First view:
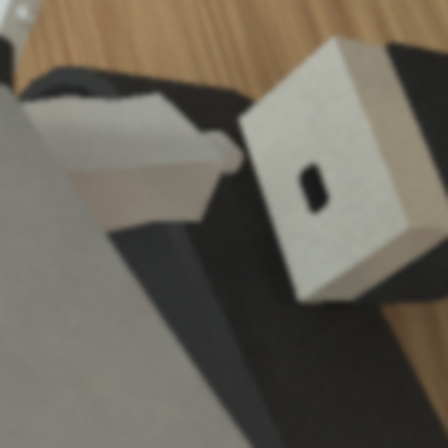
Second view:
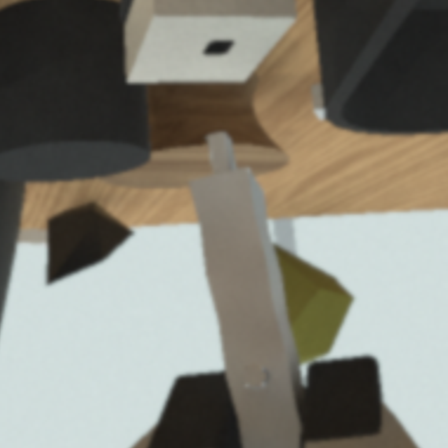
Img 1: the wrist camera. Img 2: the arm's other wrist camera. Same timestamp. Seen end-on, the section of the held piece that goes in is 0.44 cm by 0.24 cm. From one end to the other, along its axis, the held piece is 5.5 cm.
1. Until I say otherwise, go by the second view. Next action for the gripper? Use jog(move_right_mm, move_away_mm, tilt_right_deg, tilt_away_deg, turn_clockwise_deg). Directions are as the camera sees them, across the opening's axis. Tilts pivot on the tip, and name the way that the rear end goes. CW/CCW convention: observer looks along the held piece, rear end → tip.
jog(0.8, -3.5, -5, 6, 25)
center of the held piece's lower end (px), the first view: (227, 151)
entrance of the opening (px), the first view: (313, 188)
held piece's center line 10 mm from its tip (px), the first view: (147, 158)
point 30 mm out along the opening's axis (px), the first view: (68, 168)
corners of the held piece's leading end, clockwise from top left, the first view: (219, 129), (245, 154), (236, 174), (211, 149)
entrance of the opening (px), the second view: (218, 47)
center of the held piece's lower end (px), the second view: (219, 138)
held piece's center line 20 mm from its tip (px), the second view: (250, 299)
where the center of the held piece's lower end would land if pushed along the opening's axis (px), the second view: (212, 58)
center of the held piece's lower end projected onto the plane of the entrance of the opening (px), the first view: (302, 158)
